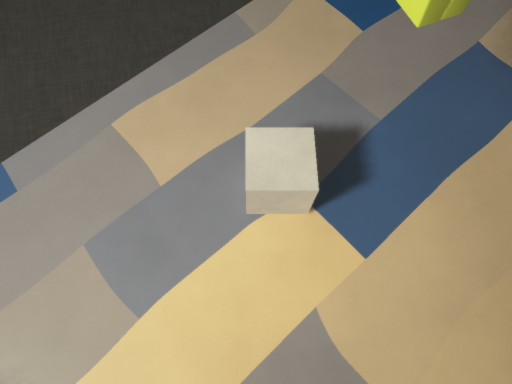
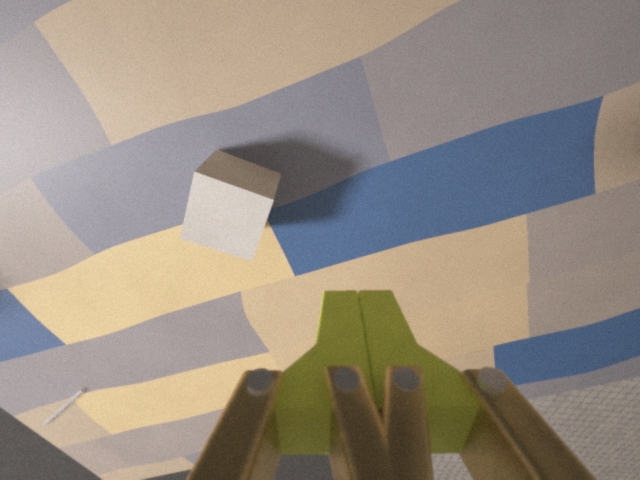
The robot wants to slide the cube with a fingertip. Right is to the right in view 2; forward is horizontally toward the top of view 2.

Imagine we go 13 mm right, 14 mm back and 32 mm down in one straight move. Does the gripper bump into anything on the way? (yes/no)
no
